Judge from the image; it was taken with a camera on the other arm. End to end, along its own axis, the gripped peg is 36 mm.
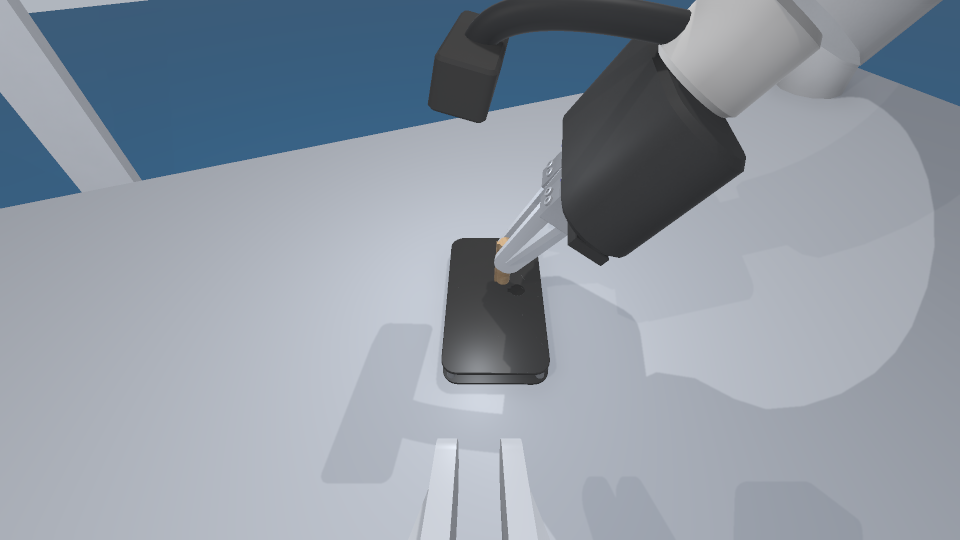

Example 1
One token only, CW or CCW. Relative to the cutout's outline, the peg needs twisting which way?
CW

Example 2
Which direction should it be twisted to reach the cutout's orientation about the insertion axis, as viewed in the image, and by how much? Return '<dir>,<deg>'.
clockwise,9

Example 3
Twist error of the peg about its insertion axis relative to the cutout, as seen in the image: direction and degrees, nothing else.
counterclockwise 9°

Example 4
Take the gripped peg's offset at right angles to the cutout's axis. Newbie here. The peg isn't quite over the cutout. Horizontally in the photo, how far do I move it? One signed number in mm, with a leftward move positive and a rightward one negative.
-10.3 mm

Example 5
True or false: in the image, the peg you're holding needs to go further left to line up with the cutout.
False

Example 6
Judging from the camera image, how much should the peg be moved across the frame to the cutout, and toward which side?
10.3 mm toward the right

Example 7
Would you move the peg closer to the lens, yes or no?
Yes
